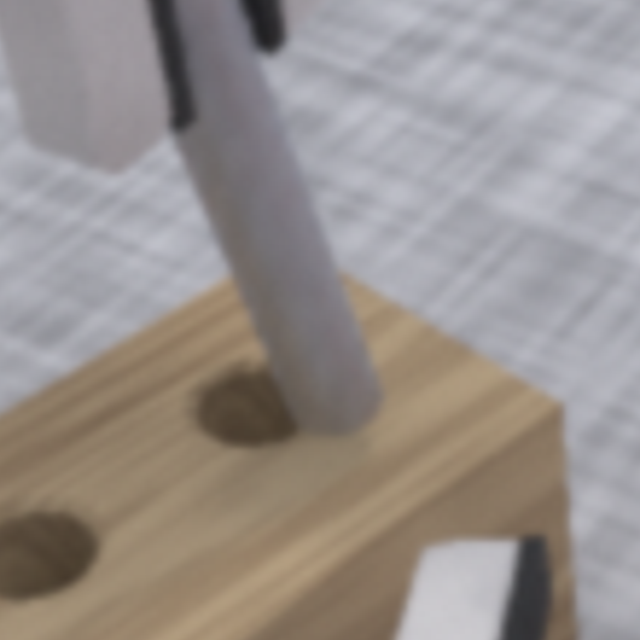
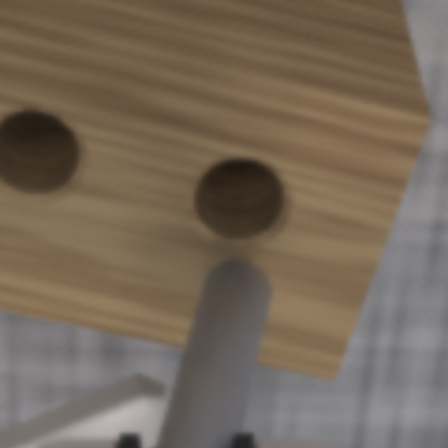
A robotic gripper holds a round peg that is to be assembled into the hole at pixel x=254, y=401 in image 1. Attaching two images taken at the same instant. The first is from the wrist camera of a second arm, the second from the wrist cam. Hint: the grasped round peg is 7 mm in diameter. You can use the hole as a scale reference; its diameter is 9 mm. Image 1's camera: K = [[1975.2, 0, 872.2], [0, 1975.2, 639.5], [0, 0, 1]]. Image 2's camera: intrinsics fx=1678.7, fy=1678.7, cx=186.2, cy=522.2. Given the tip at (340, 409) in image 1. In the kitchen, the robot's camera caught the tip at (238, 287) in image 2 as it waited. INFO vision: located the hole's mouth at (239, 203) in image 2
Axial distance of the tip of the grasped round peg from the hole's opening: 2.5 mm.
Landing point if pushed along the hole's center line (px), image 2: (237, 274)

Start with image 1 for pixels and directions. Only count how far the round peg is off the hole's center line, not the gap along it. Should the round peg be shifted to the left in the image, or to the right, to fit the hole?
It should be shifted to the left.
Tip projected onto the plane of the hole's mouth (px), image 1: (344, 433)
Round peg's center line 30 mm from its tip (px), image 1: (213, 93)

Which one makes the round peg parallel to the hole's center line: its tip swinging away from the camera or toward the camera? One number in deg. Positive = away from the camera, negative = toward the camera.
-4

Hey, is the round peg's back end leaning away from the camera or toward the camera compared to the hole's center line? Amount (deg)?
Toward, 4°

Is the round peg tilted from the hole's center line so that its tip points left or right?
Right
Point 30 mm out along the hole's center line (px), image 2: (247, 372)
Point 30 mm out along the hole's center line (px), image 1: (179, 63)

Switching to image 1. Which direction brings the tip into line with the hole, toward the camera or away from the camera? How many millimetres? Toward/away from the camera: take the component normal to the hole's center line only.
Away, 5 mm

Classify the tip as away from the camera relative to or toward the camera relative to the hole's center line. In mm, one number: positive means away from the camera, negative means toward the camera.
-5
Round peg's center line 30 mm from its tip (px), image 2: (197, 446)

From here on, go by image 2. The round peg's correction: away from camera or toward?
Toward the camera.
